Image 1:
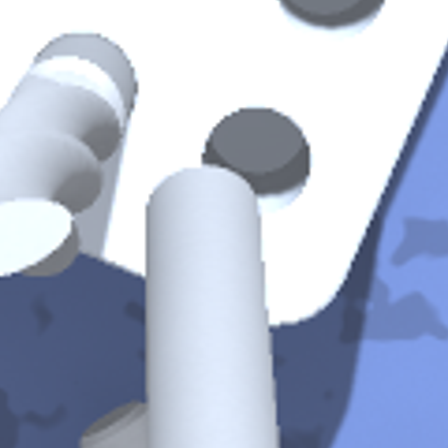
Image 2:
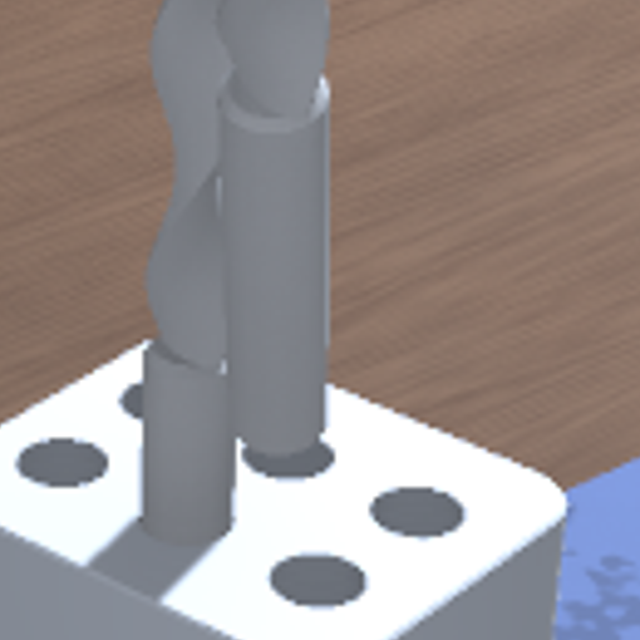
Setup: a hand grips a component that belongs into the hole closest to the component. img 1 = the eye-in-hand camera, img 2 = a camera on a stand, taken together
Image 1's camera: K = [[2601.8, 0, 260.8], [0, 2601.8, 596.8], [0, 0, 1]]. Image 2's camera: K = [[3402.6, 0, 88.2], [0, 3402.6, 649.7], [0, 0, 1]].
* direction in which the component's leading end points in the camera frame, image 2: [0.06, 0.58, 0.81]
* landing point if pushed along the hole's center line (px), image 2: [271, 579]
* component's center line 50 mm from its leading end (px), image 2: [273, 109]
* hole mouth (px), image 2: [317, 580]
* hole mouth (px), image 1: [256, 161]
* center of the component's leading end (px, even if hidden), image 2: [278, 422]
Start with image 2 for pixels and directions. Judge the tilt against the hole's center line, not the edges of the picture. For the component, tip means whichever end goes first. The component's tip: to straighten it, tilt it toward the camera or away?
Toward, by 20°.
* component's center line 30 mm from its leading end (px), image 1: [209, 380]
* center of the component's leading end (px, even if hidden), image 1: [202, 210]
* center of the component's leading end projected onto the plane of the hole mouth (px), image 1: [207, 176]
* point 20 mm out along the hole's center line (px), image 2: [326, 432]
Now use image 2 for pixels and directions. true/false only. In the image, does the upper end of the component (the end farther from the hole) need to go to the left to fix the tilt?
false
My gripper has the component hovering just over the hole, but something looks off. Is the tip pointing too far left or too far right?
Too far right.
